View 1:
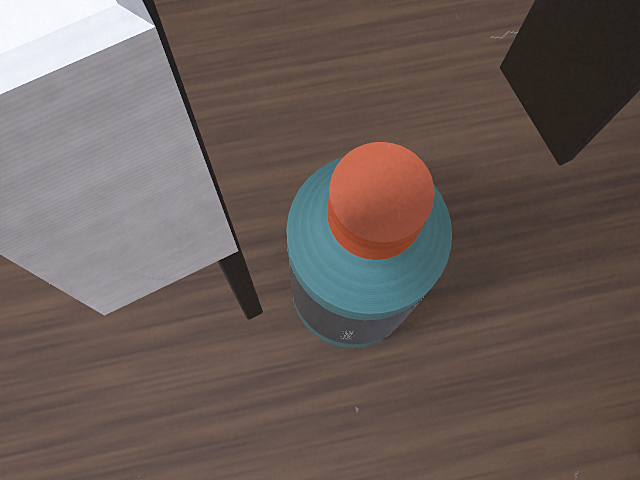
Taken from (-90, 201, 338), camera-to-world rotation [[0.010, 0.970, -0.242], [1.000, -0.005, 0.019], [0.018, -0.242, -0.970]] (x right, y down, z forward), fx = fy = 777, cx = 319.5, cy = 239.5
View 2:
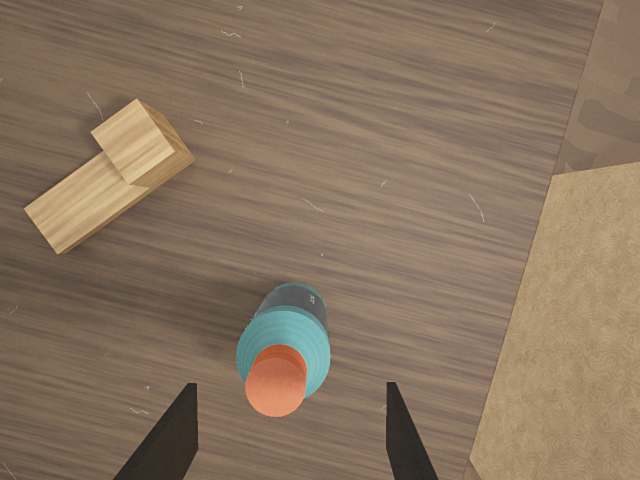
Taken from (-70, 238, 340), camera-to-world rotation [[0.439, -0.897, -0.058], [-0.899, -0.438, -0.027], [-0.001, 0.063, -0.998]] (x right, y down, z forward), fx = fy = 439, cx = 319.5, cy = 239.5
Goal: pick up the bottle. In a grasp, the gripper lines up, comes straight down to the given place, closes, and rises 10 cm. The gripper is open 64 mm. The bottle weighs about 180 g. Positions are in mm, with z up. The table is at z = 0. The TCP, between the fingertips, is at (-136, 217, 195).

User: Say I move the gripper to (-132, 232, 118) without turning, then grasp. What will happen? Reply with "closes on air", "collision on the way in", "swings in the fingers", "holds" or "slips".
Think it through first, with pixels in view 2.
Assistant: Open fingertips: (216, 327) and (341, 327)
Their height above the table: 118 mm
Way in: clear.
The fingers overlap it by 23 mm from their tips.
They meet a corner or a slope.
That's too steep for friction to hold.
Answer: slips
